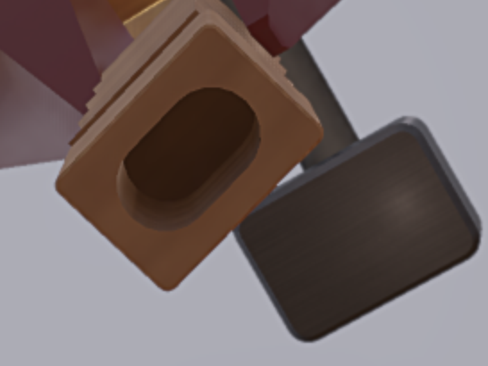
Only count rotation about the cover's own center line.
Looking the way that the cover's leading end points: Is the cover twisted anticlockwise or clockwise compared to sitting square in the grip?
clockwise
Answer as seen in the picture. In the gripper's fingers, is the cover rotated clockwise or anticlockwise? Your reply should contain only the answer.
anticlockwise
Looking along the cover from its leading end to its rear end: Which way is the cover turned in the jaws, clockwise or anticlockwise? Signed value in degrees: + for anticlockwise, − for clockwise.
+15
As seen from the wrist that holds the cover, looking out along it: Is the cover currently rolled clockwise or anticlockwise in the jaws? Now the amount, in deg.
15° clockwise
